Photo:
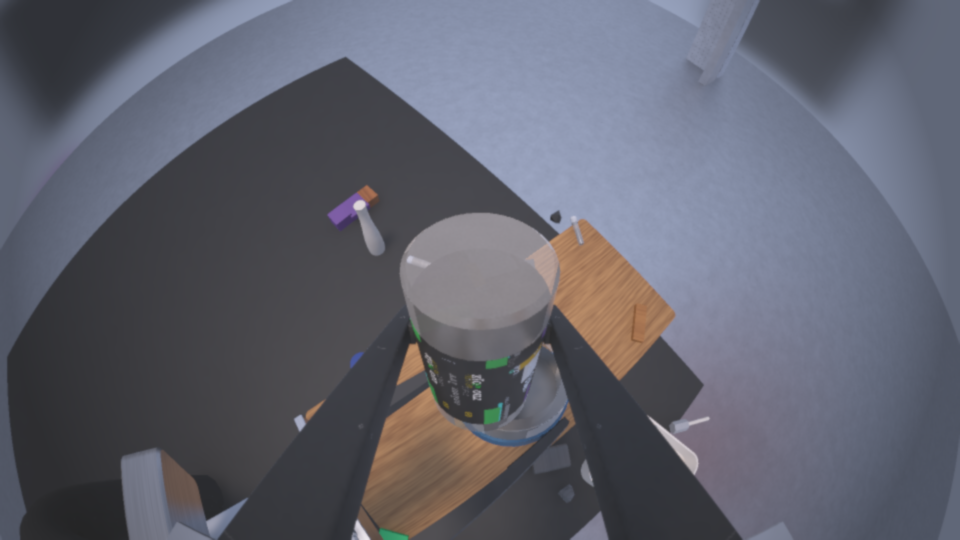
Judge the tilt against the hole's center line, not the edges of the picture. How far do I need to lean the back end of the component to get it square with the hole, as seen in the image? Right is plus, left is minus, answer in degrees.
-2°
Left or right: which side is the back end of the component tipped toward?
Right
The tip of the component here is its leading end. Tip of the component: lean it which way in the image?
Right
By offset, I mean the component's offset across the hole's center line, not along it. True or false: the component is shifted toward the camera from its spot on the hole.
True
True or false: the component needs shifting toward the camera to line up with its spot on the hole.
False
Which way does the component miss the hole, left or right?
left
